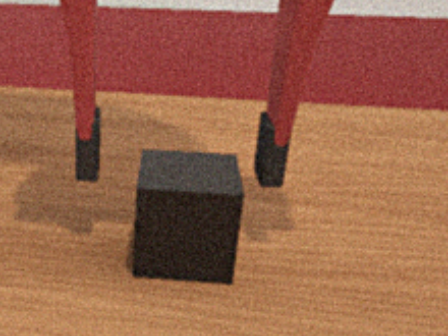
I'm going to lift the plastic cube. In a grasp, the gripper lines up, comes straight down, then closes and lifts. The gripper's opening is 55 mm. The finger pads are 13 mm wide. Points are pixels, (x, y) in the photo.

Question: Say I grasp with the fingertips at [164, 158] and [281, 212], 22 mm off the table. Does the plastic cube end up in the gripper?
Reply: No
